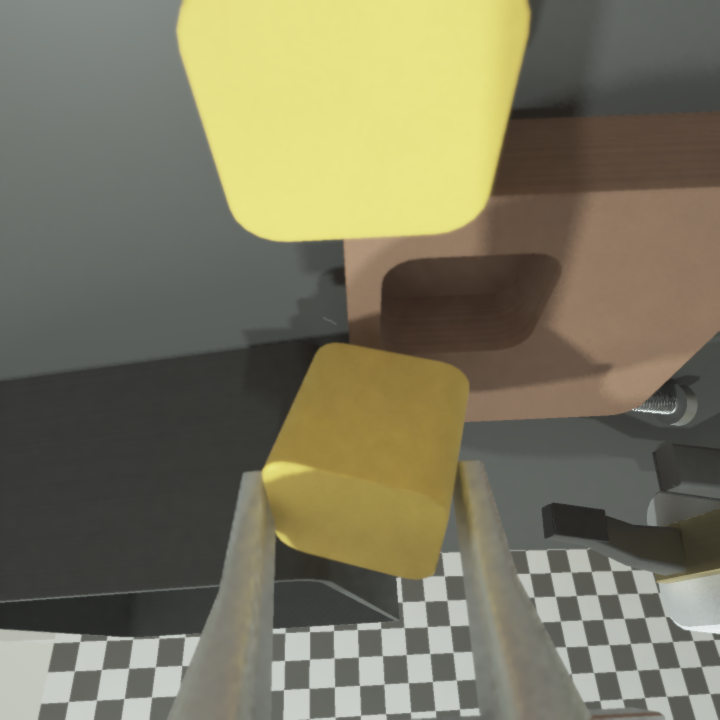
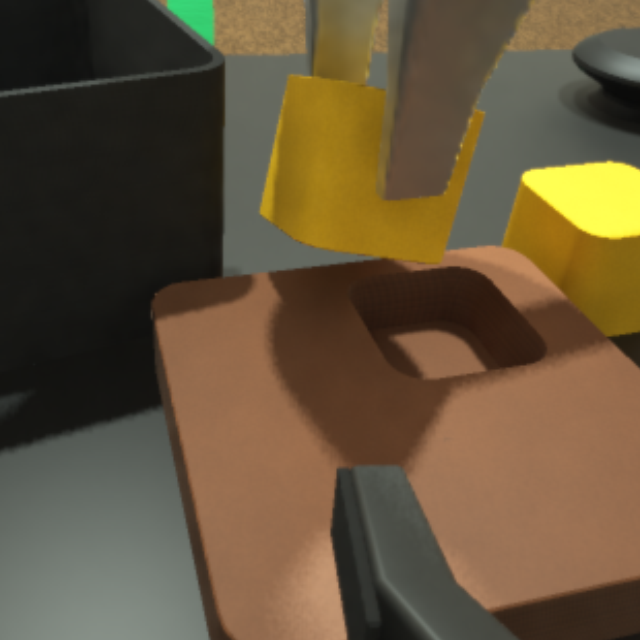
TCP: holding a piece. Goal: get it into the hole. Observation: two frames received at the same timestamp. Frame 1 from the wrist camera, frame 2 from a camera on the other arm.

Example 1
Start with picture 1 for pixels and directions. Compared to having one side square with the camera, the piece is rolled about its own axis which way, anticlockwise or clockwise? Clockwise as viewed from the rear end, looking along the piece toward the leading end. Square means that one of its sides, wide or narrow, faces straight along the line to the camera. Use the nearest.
Anticlockwise
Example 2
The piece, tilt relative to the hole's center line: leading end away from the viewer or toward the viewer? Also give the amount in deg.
18 deg away
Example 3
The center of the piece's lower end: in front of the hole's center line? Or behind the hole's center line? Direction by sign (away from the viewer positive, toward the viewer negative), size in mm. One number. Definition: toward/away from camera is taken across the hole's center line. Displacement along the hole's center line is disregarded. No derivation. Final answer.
+15.6
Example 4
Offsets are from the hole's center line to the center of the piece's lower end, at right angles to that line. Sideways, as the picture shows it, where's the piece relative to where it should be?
Too far left
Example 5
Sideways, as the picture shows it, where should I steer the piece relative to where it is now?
Further right
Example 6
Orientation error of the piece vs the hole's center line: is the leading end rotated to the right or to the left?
Right
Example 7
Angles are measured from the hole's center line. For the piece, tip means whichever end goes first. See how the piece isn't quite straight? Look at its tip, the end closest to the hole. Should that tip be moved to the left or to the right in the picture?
Left
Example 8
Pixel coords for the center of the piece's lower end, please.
[388, 404]
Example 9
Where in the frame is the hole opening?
[462, 310]
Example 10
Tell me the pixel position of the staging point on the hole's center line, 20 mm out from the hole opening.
[476, 392]
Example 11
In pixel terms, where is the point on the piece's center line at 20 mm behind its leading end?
[367, 474]
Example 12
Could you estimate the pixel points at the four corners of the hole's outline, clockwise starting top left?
[382, 259], [572, 251], [524, 349], [378, 355]
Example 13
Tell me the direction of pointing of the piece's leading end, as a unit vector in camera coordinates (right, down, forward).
[0.25, -0.69, 0.68]
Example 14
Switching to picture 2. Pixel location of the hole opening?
[442, 317]
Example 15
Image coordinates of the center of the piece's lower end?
[346, 236]
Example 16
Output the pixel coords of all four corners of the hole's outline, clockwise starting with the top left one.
[338, 280], [475, 263], [561, 359], [400, 384]
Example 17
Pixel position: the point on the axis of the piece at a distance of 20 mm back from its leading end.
[367, 149]
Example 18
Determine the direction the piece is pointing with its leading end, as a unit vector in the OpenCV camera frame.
[-0.19, 0.94, 0.27]
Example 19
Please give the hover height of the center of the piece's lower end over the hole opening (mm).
13.3
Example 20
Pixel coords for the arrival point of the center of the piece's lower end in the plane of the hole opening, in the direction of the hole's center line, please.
[339, 283]
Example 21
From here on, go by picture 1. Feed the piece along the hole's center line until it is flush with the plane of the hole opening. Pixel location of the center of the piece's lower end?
[384, 355]
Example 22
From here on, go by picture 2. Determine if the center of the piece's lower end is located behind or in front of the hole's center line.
Behind
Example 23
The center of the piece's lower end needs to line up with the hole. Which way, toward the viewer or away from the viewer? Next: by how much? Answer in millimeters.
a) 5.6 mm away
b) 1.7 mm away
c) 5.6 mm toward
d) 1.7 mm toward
c
